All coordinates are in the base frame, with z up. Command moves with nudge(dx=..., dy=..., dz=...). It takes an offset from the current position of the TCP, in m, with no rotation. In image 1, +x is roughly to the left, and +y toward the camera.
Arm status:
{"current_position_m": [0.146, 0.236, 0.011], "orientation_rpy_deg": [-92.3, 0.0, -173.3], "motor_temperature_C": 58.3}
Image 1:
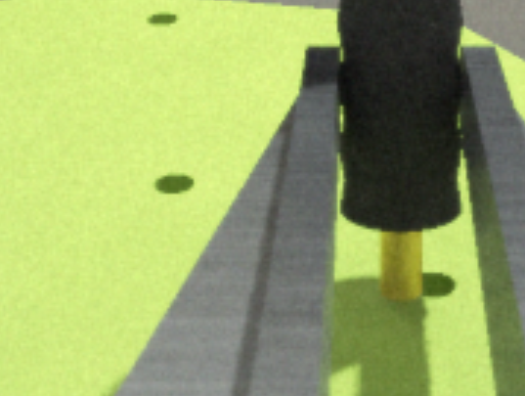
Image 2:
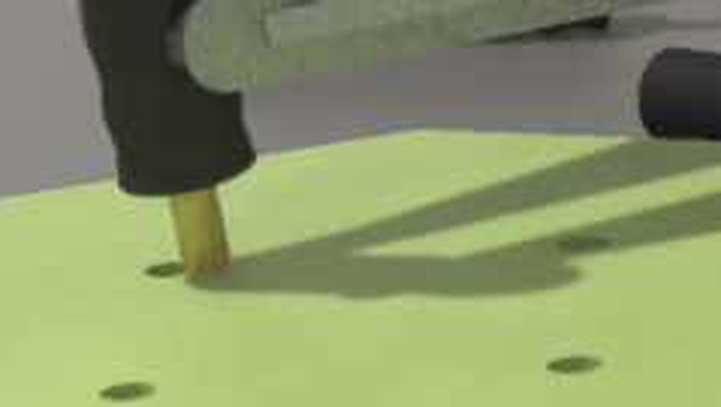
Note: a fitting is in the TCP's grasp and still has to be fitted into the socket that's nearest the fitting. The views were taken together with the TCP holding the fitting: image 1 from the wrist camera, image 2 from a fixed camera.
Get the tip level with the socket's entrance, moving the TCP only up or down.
nudge(dx=0.000, dy=0.000, dz=0.000)

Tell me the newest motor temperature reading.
58.3 C
